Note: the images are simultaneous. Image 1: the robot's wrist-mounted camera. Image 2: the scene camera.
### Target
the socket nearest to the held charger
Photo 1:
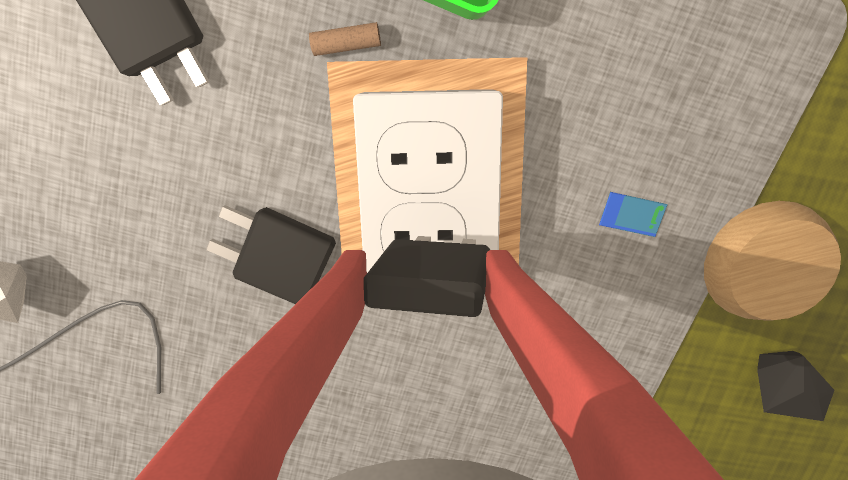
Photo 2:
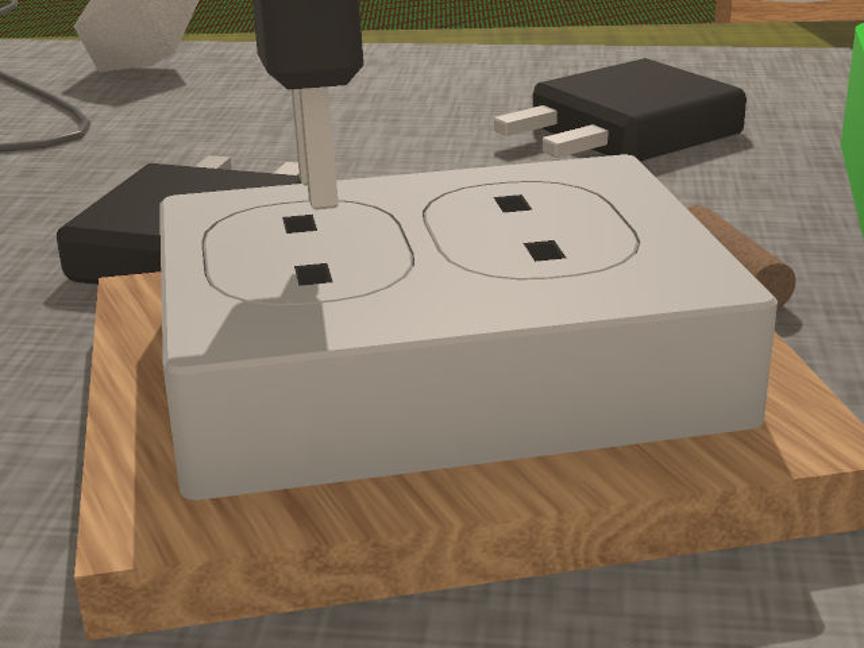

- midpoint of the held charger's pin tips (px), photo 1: [446, 241]
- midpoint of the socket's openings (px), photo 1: [423, 235]
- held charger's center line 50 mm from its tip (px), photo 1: [427, 282]
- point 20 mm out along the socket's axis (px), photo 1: [423, 248]
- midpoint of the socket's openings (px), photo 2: [306, 247]
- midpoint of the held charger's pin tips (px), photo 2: [318, 193]
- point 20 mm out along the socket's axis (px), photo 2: [298, 137]
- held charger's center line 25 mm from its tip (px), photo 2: [303, 34]
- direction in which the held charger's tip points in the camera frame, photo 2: [0.06, 0.96, 0.28]
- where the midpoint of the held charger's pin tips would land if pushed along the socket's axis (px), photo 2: [323, 274]
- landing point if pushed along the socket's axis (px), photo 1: [445, 232]

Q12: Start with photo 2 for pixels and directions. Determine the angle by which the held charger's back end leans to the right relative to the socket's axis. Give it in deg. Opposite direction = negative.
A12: -1

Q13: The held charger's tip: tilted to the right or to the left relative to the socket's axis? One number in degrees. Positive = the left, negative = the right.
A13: -1

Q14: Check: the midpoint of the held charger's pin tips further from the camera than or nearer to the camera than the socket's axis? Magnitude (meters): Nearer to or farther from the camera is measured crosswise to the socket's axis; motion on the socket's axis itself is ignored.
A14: nearer, 0.011 m

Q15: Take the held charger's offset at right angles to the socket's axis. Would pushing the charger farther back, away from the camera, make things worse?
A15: No

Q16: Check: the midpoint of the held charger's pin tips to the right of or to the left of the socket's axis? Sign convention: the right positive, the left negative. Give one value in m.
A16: 0.003

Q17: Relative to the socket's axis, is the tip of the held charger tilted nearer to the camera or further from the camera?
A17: nearer

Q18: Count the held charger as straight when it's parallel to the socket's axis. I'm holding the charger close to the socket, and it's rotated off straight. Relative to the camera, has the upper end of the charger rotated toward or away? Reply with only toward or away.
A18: away

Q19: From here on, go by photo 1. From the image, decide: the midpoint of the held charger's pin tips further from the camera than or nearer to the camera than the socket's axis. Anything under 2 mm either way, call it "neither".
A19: neither

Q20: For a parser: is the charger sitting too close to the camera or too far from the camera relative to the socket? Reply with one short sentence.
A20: It is too close to the camera.
